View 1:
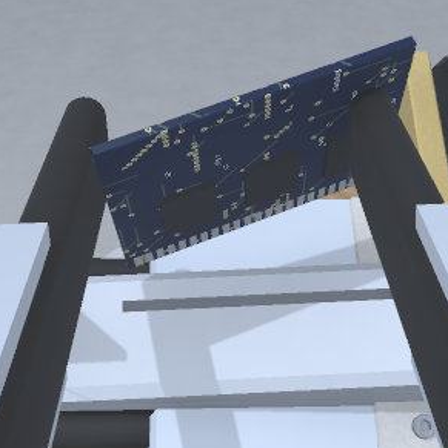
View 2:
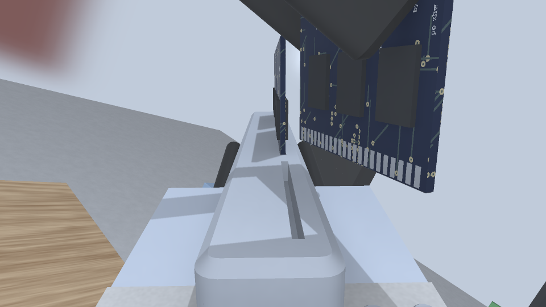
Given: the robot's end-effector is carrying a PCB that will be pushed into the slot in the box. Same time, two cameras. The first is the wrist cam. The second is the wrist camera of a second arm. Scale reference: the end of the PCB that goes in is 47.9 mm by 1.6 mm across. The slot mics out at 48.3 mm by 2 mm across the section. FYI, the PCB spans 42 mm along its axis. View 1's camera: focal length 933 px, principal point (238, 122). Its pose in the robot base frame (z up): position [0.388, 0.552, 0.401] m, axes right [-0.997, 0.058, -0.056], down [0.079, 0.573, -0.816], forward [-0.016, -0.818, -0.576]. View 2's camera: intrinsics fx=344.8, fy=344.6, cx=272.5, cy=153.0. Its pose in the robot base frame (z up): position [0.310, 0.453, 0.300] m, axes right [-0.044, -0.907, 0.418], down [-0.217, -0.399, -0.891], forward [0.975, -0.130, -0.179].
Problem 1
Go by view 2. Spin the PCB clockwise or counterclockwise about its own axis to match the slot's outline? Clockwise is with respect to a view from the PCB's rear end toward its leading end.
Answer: Clockwise
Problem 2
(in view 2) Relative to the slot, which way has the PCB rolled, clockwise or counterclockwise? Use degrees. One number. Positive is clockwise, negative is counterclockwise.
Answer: -19
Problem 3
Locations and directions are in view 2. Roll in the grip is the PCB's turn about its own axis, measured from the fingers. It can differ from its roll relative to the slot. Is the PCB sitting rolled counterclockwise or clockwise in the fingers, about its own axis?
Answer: Counterclockwise
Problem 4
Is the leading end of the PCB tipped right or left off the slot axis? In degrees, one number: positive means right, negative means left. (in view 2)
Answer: 0
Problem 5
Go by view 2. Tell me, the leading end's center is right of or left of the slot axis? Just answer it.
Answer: Right
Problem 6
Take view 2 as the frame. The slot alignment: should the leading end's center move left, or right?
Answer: Left
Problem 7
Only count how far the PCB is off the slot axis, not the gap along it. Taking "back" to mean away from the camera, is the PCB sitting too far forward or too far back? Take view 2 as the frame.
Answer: too far back
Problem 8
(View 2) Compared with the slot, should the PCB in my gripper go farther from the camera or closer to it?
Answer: It should go closer to the camera.
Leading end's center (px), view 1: (256, 217)
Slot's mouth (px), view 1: (260, 299)
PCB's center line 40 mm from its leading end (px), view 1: (257, 100)
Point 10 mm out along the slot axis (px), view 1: (260, 280)
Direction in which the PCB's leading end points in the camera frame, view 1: [0.01, 0.50, 0.87]
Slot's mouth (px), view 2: (289, 188)
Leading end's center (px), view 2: (347, 158)
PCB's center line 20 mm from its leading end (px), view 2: (351, 65)
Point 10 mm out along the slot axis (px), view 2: (289, 144)
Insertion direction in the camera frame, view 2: [0.01, 0.97, 0.23]
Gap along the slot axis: 0.007 m
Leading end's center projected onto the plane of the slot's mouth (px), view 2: (346, 187)
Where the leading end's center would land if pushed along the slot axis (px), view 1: (256, 232)
